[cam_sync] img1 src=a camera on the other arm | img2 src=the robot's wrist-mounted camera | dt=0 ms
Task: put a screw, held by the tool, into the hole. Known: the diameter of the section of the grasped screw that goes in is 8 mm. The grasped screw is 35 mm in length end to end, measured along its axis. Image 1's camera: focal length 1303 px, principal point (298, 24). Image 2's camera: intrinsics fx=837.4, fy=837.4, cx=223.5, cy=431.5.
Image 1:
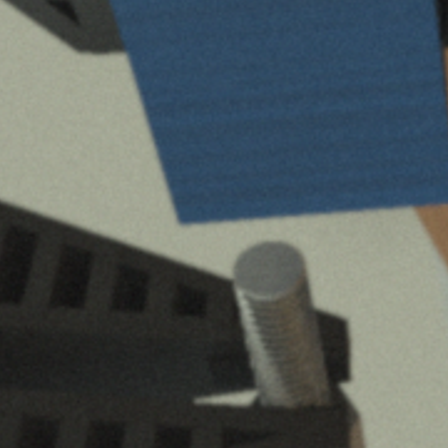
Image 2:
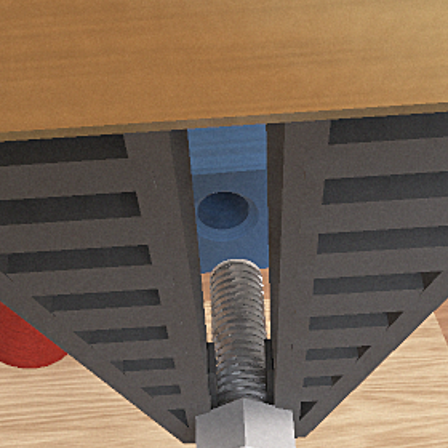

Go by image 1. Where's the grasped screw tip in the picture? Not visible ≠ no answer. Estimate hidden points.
(268, 267)
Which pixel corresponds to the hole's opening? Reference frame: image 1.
(300, 130)
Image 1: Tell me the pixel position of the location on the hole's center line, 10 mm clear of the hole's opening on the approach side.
(315, 203)
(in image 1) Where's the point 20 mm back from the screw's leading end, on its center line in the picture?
(292, 382)
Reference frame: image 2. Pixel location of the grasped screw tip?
(235, 276)
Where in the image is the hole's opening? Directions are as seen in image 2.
(223, 217)
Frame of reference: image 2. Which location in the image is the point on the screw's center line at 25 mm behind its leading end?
(243, 416)
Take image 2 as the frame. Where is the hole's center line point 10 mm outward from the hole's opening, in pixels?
(227, 263)
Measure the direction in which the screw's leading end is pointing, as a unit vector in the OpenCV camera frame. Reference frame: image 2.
[-0.04, -0.85, 0.53]
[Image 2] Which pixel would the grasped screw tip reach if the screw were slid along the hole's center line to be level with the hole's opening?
(228, 189)
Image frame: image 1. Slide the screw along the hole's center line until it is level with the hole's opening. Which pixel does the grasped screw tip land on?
(237, 143)
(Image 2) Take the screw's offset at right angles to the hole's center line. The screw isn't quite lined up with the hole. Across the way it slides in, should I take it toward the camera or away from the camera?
away
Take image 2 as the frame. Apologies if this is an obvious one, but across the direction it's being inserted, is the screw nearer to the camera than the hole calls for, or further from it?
nearer
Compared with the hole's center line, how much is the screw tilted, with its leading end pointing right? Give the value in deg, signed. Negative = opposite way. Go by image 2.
1.2
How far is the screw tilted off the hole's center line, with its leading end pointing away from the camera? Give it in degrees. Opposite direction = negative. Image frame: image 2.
2.1
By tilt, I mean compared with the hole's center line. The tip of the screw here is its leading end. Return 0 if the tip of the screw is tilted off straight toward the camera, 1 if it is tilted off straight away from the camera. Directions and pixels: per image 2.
1
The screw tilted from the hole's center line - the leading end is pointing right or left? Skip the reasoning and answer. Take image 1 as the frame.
Right
